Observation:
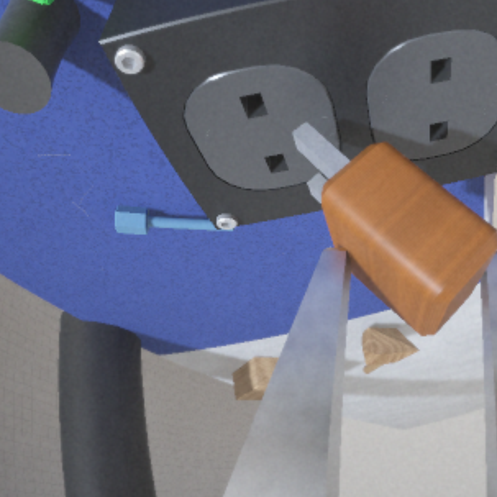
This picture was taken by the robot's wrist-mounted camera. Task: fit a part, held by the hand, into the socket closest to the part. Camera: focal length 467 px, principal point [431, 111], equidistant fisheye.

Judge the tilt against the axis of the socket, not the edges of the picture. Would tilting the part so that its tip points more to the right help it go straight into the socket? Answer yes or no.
yes

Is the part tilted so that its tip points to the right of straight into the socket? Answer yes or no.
no

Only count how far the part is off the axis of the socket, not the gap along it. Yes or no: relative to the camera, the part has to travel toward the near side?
Yes

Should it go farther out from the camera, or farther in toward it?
Farther in toward the camera, 1.7 mm.

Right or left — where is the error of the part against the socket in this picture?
Right

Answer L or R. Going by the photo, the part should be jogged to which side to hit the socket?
L

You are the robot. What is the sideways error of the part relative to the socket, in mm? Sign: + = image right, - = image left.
+9.6 mm
